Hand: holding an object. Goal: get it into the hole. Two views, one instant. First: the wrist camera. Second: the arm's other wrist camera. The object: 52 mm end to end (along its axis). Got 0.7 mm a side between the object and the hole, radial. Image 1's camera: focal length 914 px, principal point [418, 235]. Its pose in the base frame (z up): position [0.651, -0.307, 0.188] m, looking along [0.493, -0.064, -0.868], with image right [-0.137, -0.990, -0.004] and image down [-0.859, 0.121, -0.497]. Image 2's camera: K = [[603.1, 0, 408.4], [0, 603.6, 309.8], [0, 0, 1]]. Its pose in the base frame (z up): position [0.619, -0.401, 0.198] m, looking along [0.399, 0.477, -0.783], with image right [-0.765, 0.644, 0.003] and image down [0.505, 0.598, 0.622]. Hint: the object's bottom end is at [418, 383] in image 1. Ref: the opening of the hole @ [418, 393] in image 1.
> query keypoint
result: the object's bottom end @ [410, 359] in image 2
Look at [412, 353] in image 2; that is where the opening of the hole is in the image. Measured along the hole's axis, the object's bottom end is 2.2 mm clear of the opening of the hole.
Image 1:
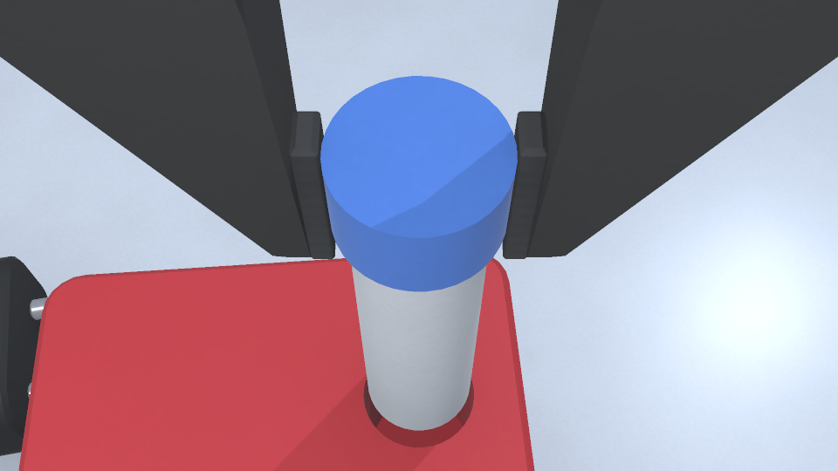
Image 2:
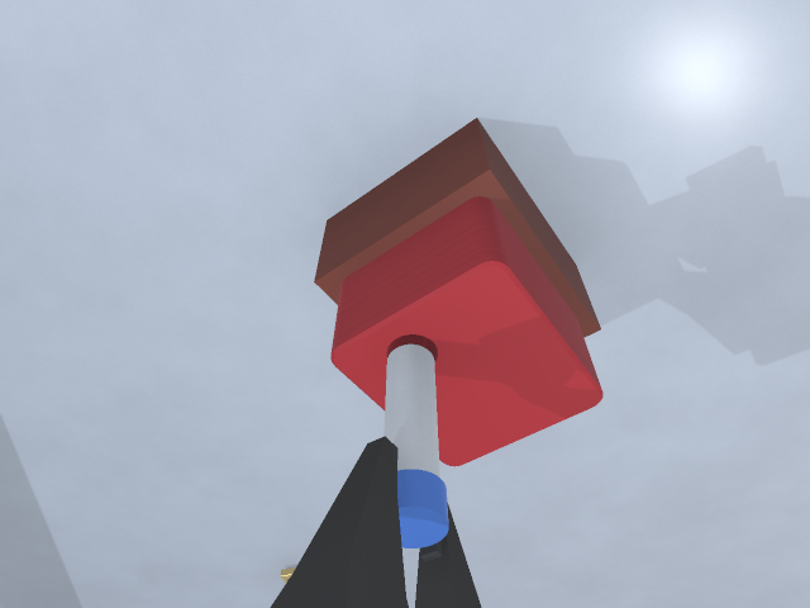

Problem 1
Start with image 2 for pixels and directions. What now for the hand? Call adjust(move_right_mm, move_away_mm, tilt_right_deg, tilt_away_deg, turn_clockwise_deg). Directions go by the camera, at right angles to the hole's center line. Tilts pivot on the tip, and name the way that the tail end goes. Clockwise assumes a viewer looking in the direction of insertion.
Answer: adjust(0.5, -0.3, 0, 0, 0)
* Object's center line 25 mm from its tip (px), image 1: [418, 299]
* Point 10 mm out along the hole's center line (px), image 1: [418, 364]
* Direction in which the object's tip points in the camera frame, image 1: [0.00, 0.50, 0.87]
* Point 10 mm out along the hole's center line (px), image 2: [412, 379]
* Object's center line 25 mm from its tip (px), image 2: [411, 429]
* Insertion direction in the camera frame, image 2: [0.00, -0.62, 0.78]
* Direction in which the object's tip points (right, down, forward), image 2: [0.00, -0.62, 0.79]
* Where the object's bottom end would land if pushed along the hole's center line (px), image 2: [410, 354]
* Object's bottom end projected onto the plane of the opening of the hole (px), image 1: [419, 389]
